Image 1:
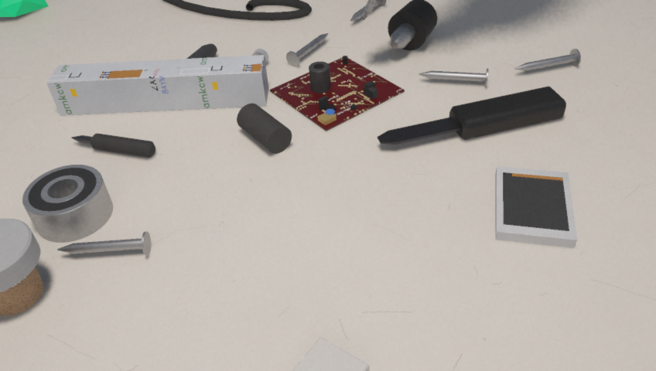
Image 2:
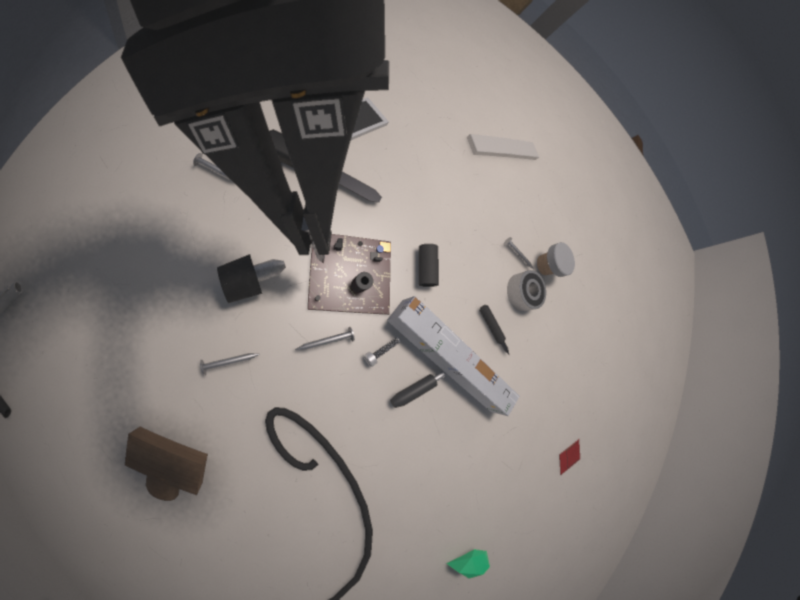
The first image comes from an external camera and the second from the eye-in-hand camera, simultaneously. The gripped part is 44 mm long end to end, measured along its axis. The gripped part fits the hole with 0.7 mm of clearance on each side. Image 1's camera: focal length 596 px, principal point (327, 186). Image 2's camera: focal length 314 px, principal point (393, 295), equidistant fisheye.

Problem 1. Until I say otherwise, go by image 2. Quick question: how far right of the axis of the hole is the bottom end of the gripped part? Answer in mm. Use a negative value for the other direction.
-34.4
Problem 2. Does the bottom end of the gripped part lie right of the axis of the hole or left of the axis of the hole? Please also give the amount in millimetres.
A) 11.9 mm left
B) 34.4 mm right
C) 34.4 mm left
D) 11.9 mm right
C
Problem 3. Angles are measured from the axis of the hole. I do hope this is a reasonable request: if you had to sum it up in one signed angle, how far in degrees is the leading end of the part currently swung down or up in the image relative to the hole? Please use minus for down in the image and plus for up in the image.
-15°
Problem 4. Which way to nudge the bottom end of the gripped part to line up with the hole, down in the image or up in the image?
Down
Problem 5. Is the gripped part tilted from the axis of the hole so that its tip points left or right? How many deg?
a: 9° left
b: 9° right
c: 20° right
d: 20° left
c
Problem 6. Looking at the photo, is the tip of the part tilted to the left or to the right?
To the right.
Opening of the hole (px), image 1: (319, 66)
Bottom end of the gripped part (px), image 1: (363, 20)
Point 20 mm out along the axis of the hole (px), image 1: (316, 38)
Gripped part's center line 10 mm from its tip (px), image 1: (369, 6)
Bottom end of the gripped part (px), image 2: (323, 262)
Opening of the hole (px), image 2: (364, 280)
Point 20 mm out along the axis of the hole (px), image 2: (373, 274)
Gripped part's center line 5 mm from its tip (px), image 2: (321, 259)
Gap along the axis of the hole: 21.6 mm
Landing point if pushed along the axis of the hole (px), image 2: (318, 270)
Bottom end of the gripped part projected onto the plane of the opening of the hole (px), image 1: (363, 50)
